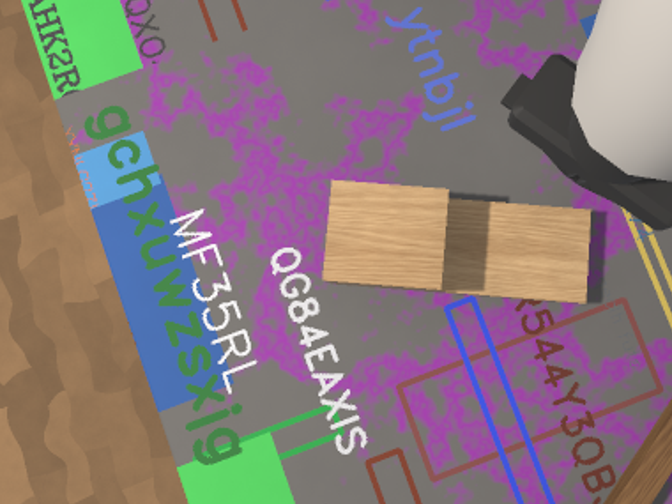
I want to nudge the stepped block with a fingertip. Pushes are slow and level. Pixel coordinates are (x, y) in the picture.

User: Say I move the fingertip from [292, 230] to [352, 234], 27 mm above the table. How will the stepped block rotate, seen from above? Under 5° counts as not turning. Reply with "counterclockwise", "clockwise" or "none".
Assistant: none
